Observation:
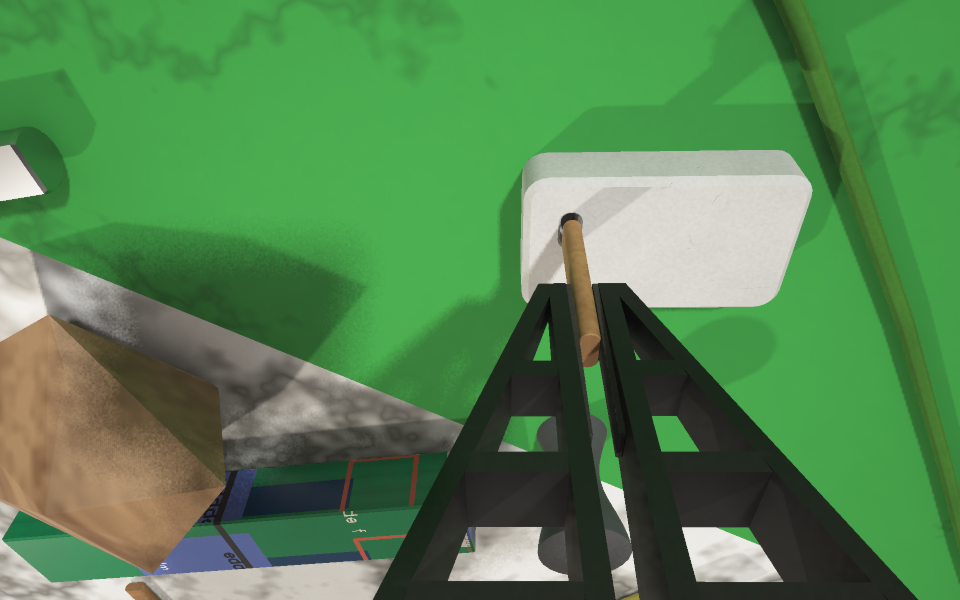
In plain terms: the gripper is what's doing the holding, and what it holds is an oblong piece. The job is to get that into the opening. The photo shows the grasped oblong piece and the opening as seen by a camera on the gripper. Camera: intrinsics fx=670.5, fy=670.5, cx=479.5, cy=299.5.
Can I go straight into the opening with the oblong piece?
Yes. It's lined up and straight, so guide it straight in.

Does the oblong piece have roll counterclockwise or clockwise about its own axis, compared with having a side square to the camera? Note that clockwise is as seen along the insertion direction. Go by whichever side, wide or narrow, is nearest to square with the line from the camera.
clockwise

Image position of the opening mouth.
[570, 230]

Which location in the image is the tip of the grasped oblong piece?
[571, 235]

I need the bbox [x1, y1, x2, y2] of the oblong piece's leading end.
[561, 219, 580, 250]

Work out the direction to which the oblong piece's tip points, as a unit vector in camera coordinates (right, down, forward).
[0.02, -0.64, 0.77]

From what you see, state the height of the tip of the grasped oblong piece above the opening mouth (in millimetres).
1.5

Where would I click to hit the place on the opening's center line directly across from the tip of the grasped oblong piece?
[570, 235]

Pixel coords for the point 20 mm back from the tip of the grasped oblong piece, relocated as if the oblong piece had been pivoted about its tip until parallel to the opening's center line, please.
[581, 305]
